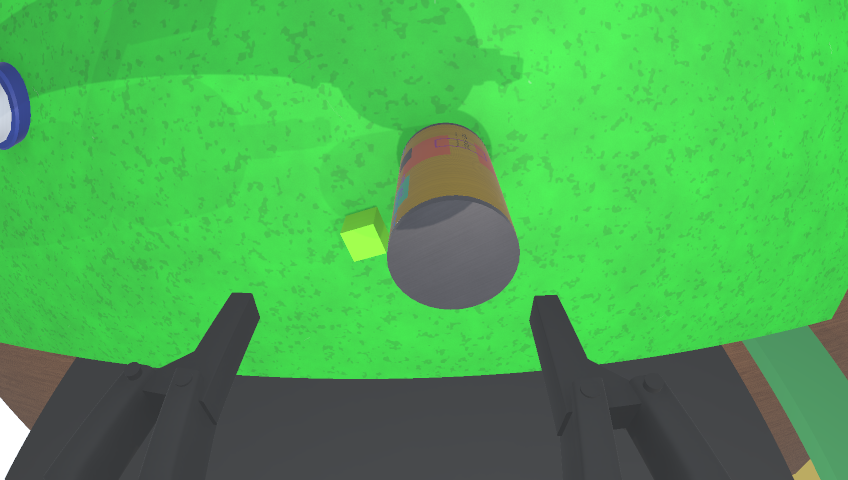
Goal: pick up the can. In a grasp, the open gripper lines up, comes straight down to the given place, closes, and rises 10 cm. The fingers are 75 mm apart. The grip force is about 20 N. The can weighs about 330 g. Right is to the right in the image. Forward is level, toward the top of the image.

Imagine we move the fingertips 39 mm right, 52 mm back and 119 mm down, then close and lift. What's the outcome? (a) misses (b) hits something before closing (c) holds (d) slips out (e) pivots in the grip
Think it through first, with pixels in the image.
Open fingertips: [412, 236] and [542, 236]
Their height above the table: 89 mm
Way in: a finger hits the can at [410, 263].
Answer: b
